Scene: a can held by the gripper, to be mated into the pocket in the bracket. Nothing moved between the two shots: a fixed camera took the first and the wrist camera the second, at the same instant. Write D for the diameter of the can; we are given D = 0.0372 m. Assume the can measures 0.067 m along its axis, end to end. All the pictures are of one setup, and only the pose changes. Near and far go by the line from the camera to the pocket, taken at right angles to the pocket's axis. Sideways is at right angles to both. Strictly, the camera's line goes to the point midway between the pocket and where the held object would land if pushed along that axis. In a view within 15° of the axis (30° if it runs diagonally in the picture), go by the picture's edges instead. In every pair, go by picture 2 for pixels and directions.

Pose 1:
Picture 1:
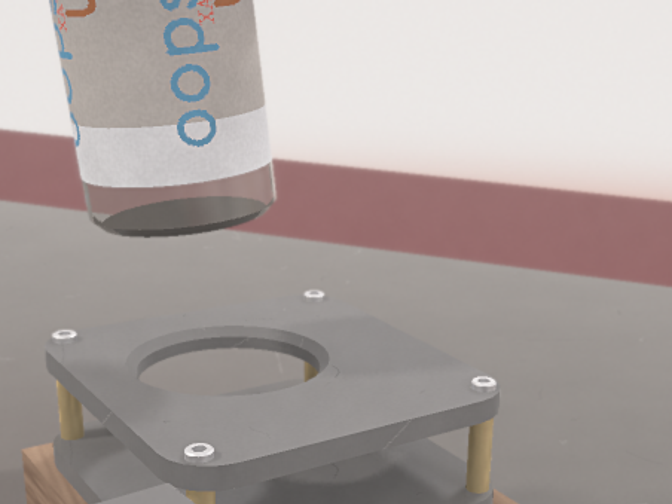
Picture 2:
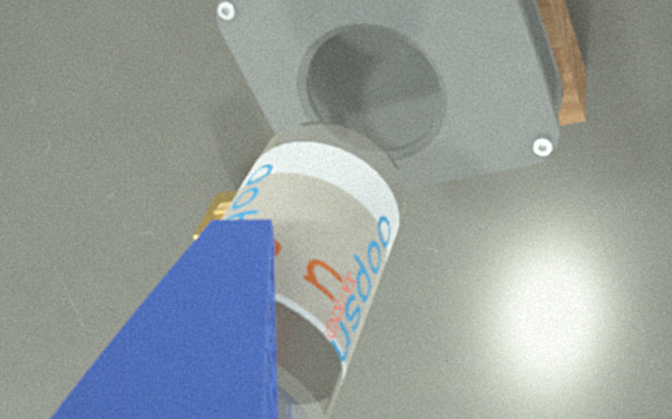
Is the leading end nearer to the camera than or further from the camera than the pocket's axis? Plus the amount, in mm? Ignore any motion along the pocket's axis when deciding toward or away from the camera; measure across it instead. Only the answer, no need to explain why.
Further, 7.4 mm

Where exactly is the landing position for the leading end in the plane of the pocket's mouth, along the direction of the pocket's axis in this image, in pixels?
(368, 120)

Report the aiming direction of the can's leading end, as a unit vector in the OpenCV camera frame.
[0.28, -0.75, 0.59]

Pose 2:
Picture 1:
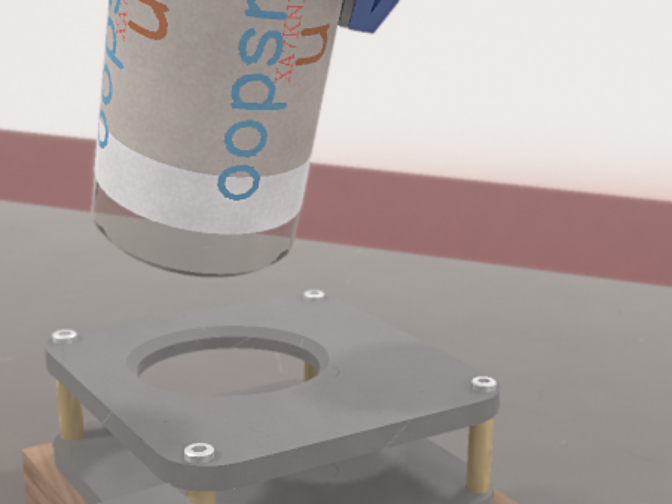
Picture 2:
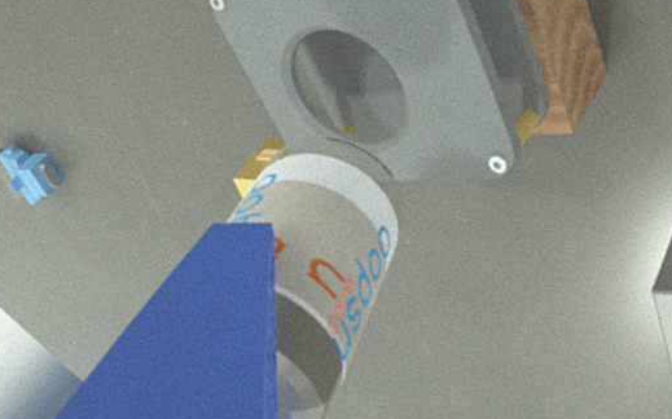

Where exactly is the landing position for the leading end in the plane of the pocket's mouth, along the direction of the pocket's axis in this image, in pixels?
(397, 126)

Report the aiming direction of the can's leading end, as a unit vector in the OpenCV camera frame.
[0.28, -0.69, 0.67]

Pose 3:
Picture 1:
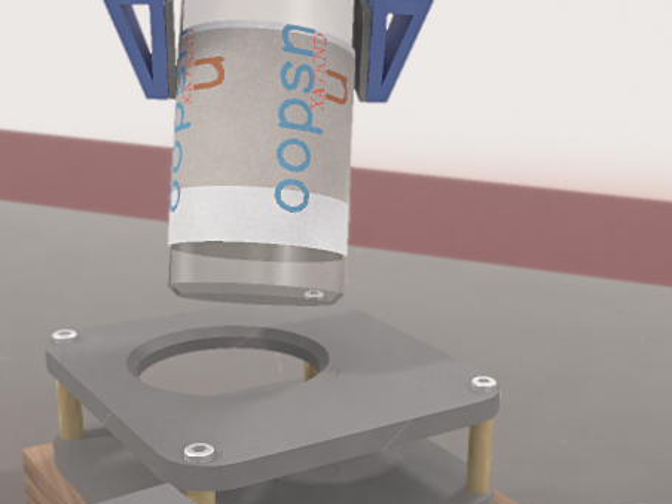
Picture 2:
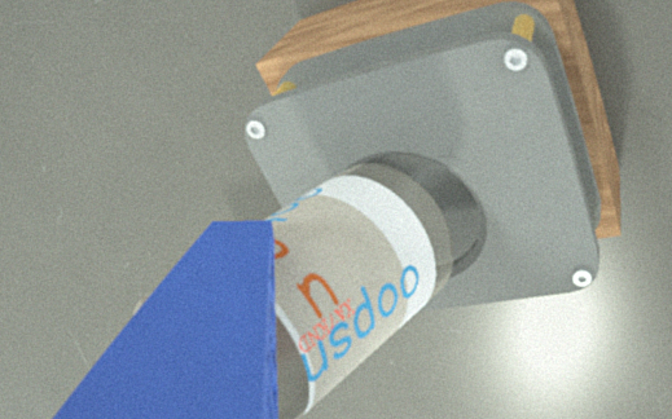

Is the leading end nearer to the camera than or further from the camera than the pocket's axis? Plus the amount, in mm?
Nearer, 5.5 mm

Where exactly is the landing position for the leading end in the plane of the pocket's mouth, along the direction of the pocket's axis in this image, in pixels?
(404, 202)

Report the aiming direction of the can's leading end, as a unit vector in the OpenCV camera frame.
[0.60, -0.51, 0.62]
